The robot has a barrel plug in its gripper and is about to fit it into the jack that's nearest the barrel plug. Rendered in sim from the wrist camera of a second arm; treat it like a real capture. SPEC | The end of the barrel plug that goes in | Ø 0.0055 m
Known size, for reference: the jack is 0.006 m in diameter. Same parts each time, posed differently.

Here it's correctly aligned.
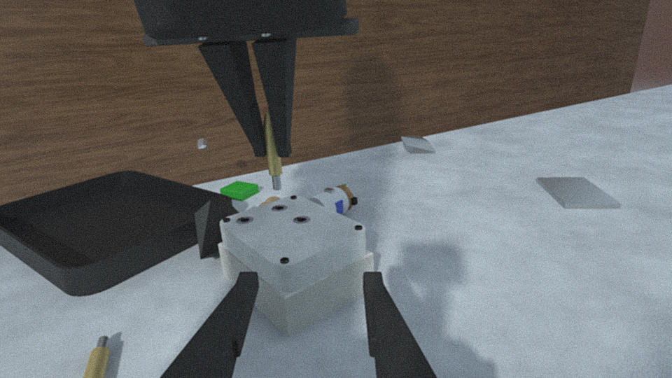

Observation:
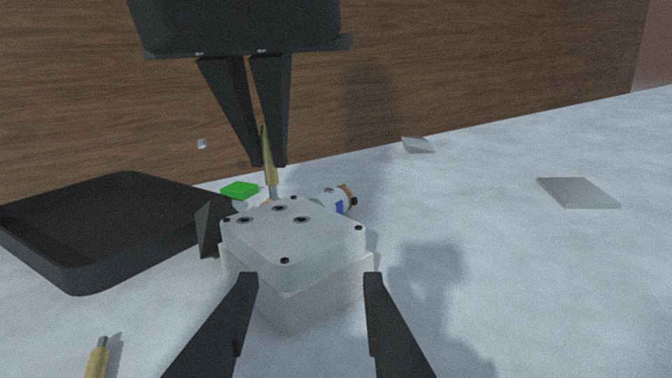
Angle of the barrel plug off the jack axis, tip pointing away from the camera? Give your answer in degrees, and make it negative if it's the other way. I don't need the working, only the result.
0
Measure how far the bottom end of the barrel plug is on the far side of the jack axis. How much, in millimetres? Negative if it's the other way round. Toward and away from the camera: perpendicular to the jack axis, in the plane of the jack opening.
+1.4

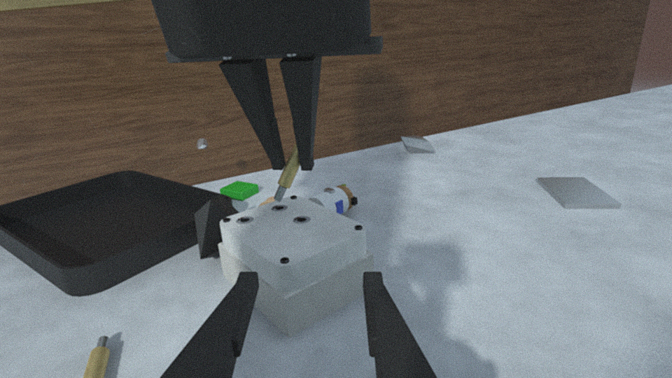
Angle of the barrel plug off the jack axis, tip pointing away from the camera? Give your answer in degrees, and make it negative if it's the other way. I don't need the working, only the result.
-6
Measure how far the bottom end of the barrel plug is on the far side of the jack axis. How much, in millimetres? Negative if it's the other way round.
-5.4

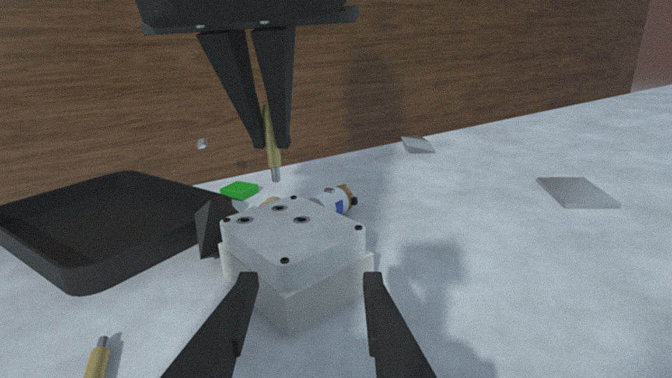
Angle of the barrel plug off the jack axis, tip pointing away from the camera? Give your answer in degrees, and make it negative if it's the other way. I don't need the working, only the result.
0
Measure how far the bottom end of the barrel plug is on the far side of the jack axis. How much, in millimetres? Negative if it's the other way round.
-0.1

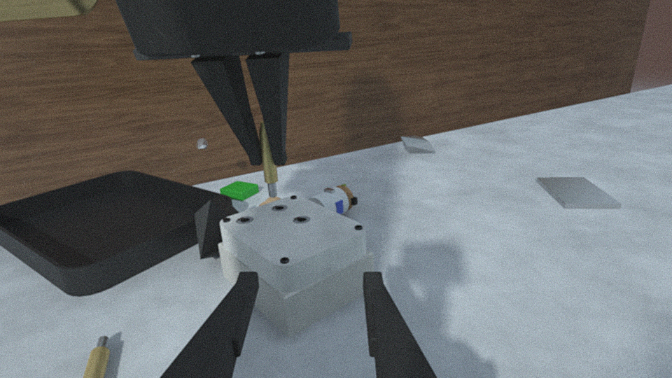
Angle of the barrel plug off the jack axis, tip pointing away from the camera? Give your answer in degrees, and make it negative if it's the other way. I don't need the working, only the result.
0
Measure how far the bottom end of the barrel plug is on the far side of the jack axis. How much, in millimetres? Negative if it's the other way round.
+1.6

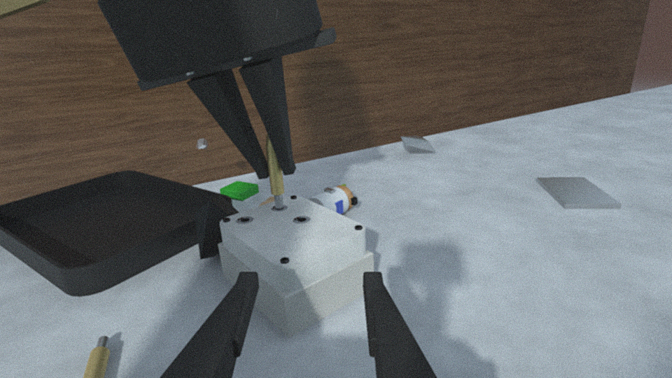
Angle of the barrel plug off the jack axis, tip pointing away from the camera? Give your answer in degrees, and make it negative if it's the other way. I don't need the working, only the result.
0
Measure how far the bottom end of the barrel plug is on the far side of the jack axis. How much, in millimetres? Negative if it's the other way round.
-0.2
